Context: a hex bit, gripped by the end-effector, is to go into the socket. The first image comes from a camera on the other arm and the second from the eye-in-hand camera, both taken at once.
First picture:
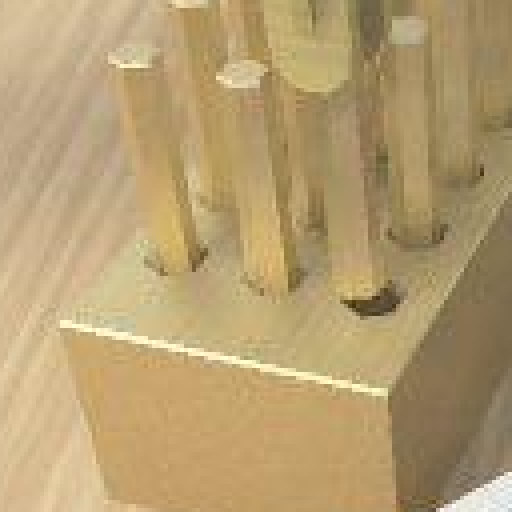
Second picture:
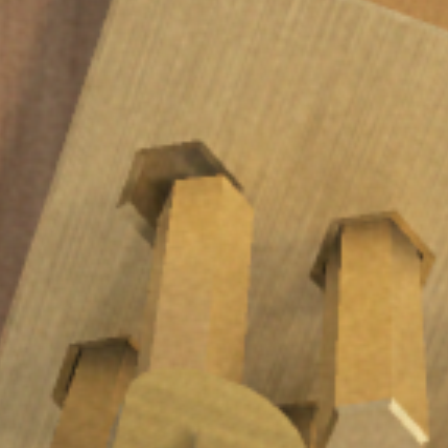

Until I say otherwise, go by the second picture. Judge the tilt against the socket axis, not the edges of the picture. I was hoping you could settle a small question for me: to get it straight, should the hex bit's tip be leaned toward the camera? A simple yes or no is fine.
No
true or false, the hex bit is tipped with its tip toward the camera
true
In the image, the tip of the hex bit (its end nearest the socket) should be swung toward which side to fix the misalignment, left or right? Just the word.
right
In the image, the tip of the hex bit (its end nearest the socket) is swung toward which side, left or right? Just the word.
left
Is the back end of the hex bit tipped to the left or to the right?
right
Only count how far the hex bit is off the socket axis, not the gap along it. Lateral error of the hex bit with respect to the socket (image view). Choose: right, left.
Right
